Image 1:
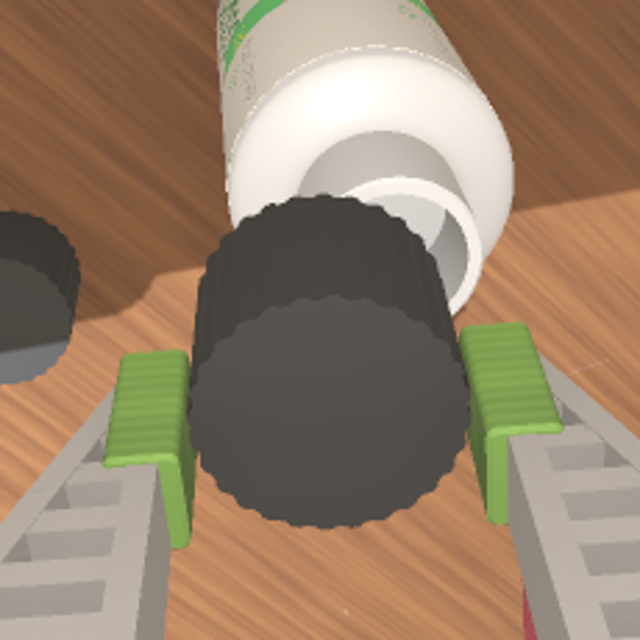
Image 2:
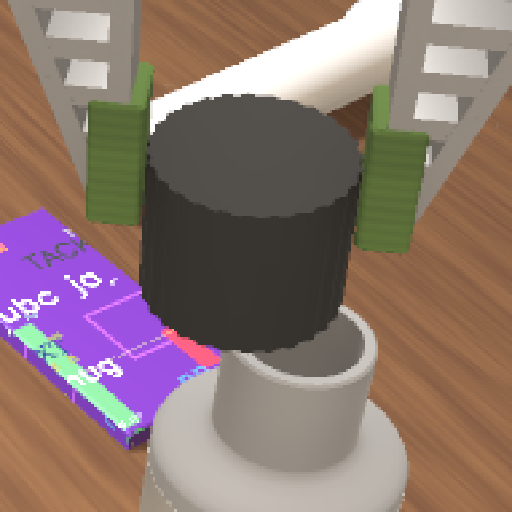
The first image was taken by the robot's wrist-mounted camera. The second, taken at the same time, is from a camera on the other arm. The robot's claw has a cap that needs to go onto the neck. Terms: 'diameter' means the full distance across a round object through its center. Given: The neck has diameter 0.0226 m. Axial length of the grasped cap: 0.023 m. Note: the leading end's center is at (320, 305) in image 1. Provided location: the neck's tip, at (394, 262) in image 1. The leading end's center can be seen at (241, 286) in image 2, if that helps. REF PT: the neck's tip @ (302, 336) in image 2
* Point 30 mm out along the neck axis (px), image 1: (436, 389)
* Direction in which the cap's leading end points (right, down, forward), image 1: [-0.01, -0.48, 0.88]
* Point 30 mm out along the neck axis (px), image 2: (337, 165)
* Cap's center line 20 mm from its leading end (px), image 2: (252, 172)
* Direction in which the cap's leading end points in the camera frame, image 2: [-0.02, 0.77, 0.64]
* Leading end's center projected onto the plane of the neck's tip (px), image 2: (233, 328)
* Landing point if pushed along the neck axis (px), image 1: (314, 275)

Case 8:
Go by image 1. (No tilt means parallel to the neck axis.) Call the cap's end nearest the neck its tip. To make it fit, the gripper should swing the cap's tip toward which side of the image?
Left

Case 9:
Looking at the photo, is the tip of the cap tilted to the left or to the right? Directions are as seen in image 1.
To the right.

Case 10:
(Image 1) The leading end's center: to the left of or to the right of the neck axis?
Left

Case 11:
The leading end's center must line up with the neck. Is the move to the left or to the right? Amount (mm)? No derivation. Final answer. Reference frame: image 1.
Right, 10 mm

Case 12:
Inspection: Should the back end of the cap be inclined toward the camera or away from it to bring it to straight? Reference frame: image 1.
The back end should be inclined 2° toward the camera.

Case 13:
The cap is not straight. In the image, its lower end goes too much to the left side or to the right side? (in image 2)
right

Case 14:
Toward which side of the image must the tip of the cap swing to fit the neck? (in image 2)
Left
